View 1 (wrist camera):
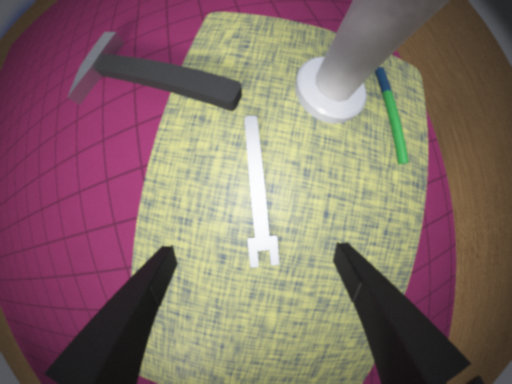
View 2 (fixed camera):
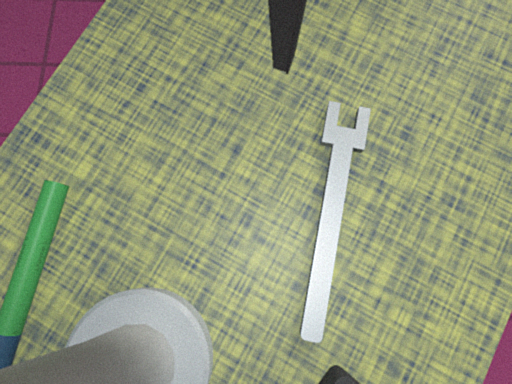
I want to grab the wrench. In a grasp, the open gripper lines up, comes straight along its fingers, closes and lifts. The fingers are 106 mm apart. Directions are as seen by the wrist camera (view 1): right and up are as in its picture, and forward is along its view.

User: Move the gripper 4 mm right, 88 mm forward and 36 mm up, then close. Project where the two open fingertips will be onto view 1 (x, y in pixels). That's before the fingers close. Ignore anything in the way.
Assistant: (208, 197) and (308, 195)

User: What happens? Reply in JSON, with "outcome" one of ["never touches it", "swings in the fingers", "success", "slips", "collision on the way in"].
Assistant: {"outcome": "success"}
